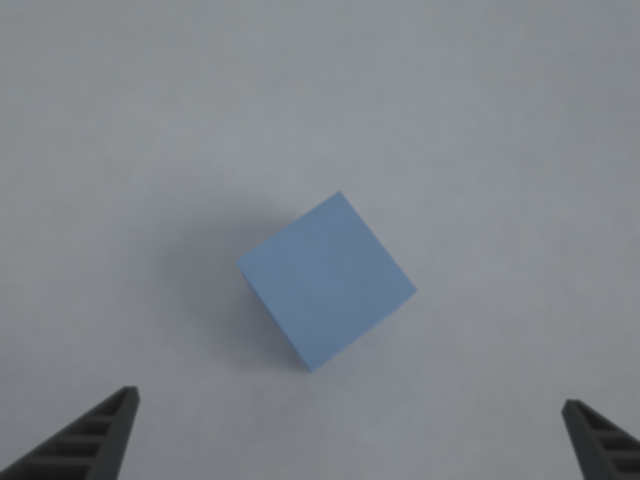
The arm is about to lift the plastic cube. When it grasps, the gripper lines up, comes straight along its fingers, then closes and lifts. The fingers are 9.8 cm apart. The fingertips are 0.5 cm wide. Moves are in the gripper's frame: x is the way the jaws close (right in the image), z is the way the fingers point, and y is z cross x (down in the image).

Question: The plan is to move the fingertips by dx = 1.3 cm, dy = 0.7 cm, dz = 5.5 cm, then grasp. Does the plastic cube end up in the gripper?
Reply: Yes

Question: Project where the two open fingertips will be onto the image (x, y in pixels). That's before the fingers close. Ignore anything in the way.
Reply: (232, 272) and (534, 282)

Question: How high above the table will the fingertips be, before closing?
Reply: 2.1 cm
